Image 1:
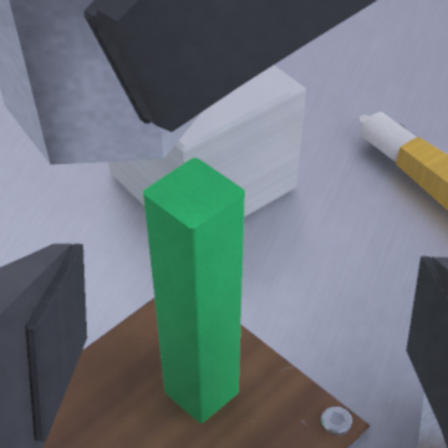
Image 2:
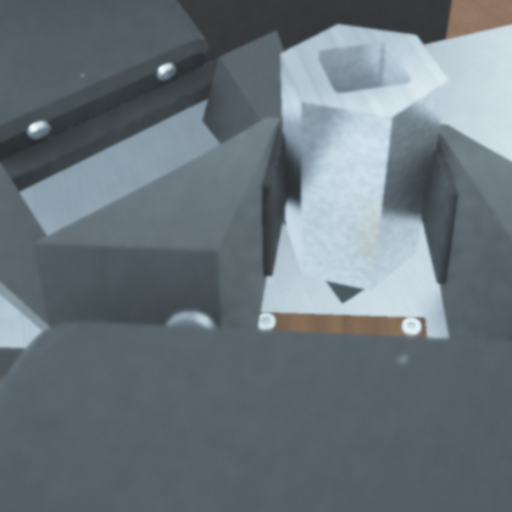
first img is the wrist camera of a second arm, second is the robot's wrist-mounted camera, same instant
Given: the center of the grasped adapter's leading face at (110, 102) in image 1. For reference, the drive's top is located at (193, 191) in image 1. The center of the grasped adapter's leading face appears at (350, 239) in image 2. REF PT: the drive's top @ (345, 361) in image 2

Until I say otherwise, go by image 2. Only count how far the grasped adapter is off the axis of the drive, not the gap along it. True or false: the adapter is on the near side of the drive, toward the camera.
False

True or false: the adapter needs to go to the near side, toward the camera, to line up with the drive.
True

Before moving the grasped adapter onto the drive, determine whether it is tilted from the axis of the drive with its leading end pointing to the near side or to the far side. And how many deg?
near side, 1°

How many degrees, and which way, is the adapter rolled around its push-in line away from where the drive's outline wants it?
18° counterclockwise.

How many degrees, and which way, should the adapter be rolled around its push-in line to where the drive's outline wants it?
18° clockwise.

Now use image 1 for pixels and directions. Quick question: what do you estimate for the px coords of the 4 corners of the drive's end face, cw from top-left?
(140, 191), (195, 155), (247, 191), (192, 230)

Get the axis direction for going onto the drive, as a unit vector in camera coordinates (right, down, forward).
[0.02, 0.58, 0.82]

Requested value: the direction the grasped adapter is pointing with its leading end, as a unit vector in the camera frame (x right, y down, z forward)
[0.04, 0.58, 0.81]

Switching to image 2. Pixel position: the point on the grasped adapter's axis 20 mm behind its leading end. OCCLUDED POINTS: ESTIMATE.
(355, 169)

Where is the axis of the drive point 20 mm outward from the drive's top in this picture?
(348, 310)

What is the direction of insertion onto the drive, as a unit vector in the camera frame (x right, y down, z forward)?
[0.01, 0.70, 0.71]

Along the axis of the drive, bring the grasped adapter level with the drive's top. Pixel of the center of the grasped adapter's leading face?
(347, 309)

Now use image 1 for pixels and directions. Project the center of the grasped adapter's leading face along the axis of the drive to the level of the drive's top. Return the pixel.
(128, 235)

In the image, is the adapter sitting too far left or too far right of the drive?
Left
